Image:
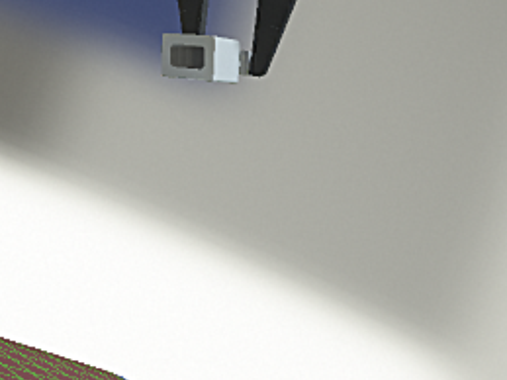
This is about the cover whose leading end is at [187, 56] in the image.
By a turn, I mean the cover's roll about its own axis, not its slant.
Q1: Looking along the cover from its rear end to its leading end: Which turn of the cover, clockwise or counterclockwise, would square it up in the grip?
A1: counterclockwise
